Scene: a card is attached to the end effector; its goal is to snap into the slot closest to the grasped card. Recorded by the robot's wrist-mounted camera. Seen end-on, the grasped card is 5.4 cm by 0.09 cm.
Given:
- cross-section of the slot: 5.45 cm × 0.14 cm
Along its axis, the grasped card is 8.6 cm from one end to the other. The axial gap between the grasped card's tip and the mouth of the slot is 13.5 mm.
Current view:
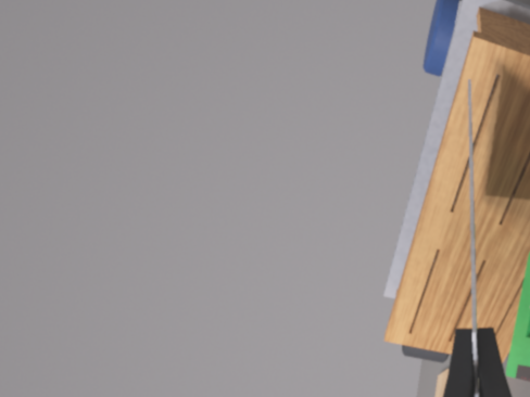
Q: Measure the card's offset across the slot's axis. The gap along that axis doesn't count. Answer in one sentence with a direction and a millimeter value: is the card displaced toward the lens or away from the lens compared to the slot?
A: It is displaced 6.7 mm toward the lens.
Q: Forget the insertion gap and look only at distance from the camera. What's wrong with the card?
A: Too close to the camera.
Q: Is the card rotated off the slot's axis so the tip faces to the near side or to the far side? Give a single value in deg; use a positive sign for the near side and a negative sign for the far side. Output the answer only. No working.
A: 12
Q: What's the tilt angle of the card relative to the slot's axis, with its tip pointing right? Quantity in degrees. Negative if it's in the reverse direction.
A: 1
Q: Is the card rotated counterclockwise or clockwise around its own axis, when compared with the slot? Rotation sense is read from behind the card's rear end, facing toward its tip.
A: Counterclockwise
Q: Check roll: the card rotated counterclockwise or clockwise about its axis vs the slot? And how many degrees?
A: 20° counterclockwise
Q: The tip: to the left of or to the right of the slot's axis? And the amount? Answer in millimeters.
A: 0.4 mm left
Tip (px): (471, 152)
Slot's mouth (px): (472, 150)
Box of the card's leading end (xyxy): [468, 83, 474, 207]
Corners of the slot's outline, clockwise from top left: (495, 76), (499, 78), (453, 210), (450, 209)
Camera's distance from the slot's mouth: 21.6 cm
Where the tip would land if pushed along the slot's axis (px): (470, 132)
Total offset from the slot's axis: 6.8 mm
